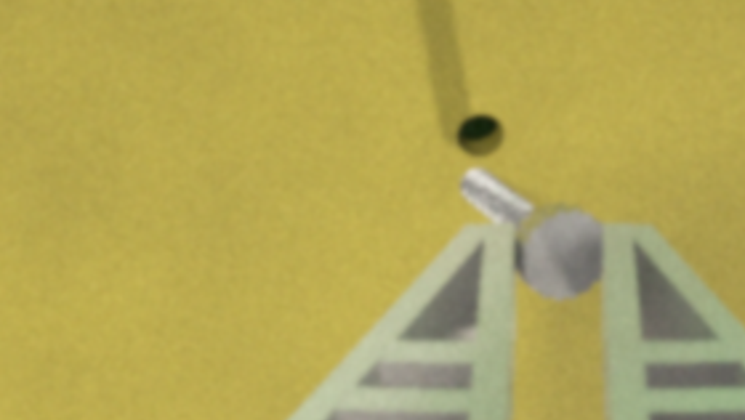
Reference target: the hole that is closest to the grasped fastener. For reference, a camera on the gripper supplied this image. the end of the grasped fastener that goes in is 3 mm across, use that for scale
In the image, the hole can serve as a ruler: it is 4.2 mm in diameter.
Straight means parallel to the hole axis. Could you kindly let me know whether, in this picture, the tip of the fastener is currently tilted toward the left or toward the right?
The tip is tilted toward the left.

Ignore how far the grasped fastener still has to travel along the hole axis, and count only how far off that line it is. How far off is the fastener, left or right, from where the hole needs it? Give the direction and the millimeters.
1.5 mm left

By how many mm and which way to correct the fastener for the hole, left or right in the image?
1.5 mm right

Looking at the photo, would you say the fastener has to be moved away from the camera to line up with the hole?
No

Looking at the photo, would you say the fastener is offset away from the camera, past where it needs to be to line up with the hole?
Yes

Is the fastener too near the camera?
No

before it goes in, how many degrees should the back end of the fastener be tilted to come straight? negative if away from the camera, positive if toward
-7°

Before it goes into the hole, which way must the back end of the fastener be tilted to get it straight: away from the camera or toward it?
The back end must be tilted 7° away from the camera.
